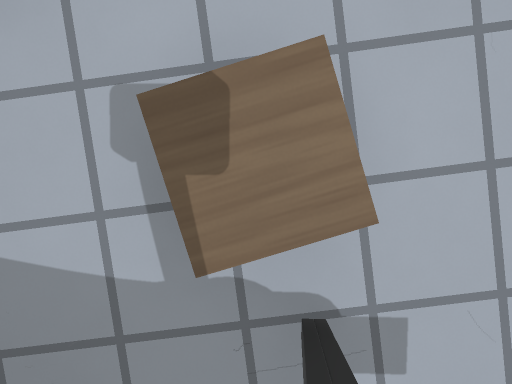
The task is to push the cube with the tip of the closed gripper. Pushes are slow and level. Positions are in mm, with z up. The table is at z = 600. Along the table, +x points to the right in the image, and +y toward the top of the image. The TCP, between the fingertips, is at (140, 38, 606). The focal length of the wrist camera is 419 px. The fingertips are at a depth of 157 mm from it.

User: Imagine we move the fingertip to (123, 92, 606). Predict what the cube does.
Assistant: It slides along with almost no turn.

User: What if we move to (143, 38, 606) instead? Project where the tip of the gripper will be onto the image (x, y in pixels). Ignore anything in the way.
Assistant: (321, 326)

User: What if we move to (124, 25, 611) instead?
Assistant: (272, 367)
